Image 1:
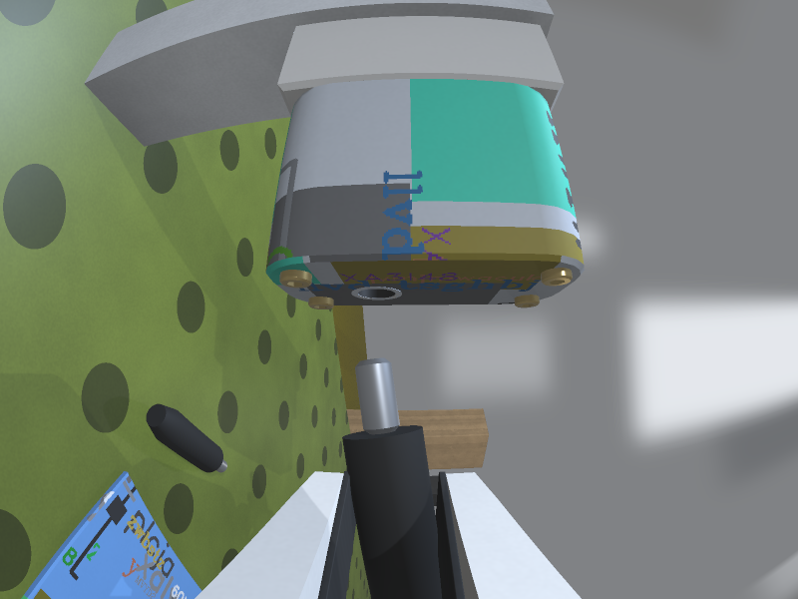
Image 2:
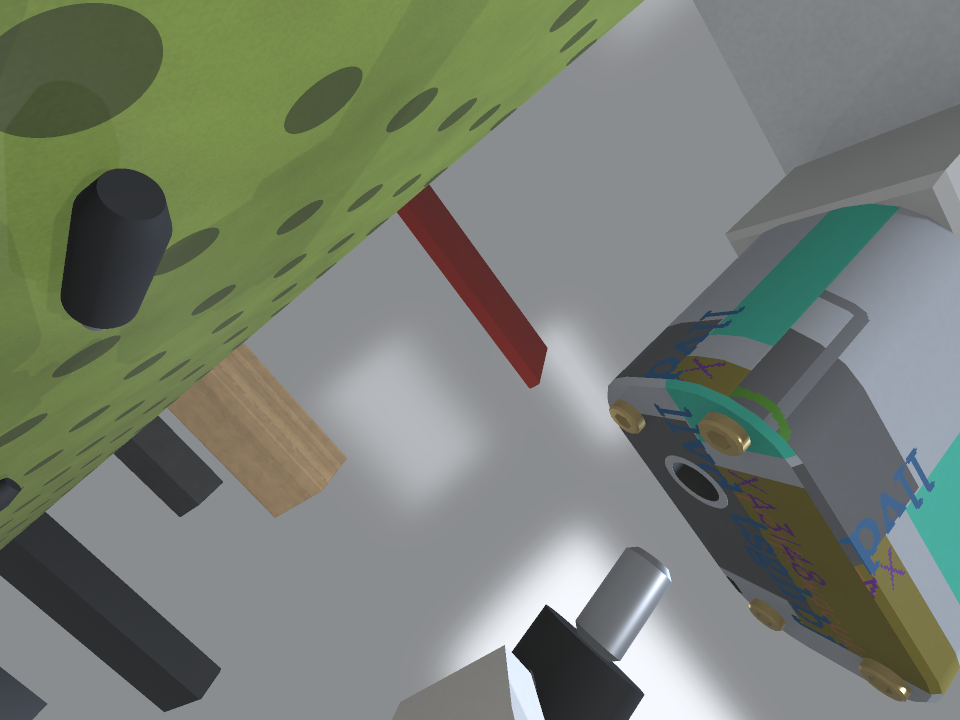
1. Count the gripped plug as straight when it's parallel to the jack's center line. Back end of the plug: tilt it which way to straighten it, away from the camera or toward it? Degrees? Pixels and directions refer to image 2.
Toward the camera, 6°
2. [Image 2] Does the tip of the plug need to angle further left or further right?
Further right
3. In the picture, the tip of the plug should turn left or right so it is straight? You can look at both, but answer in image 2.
right
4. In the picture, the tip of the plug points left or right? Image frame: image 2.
left
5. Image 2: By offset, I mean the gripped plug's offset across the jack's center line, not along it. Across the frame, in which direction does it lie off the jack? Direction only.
right
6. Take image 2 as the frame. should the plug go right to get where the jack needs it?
no
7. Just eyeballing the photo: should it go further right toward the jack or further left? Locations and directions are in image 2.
It should go further left.
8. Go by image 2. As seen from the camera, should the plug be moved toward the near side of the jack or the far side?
far
